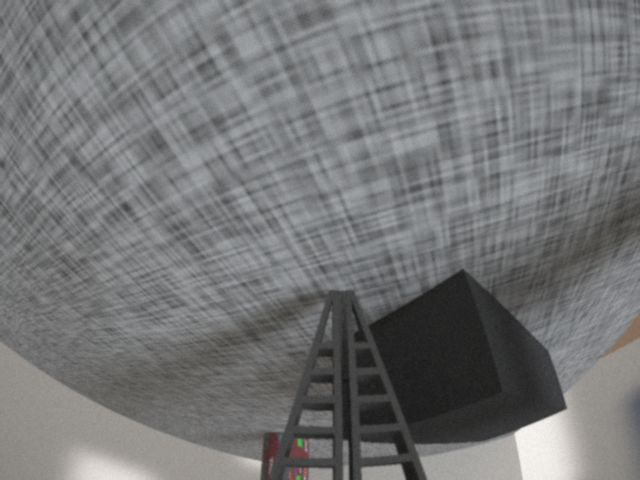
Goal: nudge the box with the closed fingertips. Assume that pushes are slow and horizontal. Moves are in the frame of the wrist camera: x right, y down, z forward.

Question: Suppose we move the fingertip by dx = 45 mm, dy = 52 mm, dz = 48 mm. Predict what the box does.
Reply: It slides, and turns counterclockwise by about 10° (seen from above).
